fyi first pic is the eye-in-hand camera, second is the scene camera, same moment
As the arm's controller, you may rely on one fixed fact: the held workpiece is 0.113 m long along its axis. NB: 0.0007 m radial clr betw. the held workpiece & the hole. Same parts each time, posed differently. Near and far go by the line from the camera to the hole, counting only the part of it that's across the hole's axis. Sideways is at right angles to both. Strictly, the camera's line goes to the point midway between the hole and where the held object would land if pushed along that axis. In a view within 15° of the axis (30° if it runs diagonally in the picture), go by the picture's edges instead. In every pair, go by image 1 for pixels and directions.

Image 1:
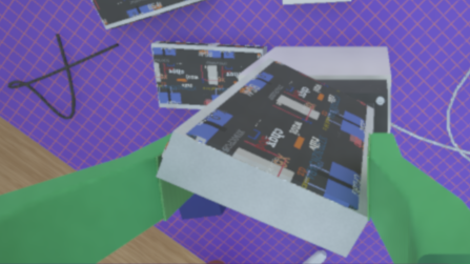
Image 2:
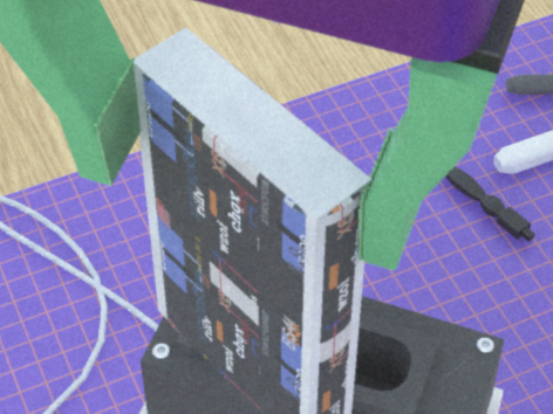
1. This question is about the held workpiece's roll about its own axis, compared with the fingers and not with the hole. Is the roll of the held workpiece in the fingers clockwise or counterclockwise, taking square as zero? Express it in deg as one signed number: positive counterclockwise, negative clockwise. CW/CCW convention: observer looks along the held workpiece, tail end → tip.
-27
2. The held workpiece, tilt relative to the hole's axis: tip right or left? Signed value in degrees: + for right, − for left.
+1
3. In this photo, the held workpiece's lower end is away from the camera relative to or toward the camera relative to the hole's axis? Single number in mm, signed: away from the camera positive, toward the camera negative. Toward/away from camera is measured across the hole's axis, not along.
-32.5
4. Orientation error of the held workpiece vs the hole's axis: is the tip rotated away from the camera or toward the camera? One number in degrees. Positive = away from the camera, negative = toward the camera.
0
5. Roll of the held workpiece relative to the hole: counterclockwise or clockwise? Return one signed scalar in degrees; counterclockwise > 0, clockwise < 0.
-27
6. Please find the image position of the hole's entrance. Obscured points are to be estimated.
[314, 128]

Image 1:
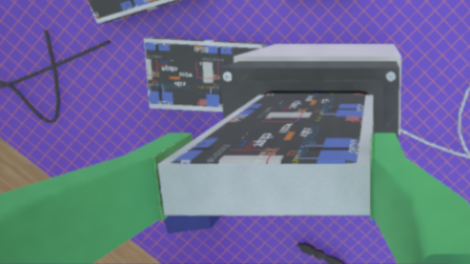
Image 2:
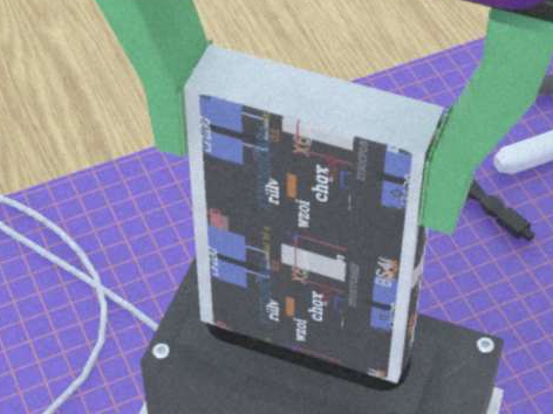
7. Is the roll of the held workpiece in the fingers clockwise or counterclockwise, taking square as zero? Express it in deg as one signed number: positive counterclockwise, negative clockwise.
0
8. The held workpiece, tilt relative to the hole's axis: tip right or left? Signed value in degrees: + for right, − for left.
0
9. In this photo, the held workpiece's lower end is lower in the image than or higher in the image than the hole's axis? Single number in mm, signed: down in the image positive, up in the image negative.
0.0
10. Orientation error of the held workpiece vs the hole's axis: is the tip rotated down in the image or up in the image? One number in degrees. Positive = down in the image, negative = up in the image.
0
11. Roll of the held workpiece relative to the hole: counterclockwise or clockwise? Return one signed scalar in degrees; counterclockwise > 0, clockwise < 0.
0
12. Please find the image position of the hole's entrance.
[317, 107]

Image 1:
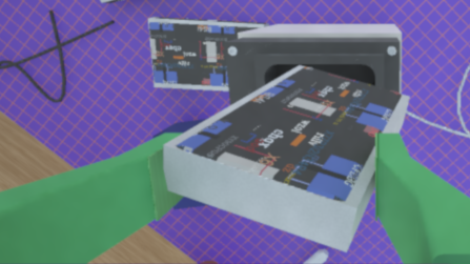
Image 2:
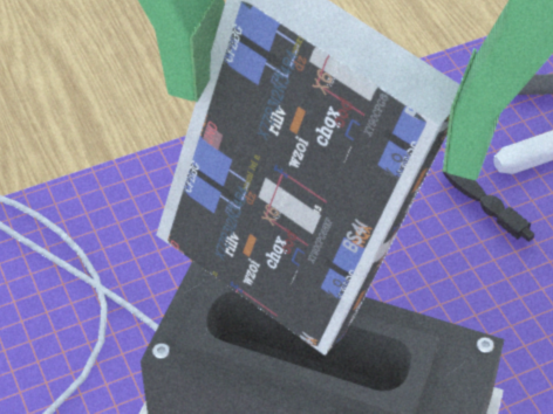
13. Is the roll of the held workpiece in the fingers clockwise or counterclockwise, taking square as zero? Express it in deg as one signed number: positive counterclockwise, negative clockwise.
-12
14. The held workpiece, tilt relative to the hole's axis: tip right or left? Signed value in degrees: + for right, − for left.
+13
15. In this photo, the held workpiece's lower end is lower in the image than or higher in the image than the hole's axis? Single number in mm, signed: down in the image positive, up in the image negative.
+4.4
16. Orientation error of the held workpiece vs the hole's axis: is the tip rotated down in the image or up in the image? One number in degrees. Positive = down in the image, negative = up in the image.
-5
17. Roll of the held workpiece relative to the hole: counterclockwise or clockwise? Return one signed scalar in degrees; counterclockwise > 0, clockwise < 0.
-13
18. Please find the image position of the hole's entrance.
[320, 80]

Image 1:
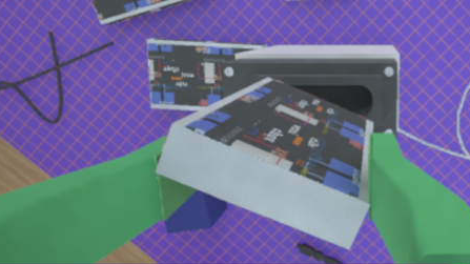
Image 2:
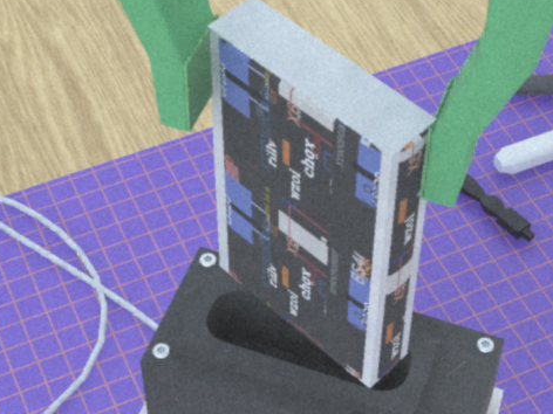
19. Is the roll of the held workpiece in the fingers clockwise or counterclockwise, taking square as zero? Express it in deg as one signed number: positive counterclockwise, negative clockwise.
-24
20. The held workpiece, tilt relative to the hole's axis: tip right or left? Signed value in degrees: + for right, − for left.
0
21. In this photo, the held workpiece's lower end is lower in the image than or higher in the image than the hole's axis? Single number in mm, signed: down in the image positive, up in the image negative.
+4.8
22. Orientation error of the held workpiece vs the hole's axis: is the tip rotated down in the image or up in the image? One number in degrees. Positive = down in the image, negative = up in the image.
0
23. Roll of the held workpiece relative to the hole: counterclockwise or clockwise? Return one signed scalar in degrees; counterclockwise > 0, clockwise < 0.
-24
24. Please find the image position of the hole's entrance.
[316, 101]
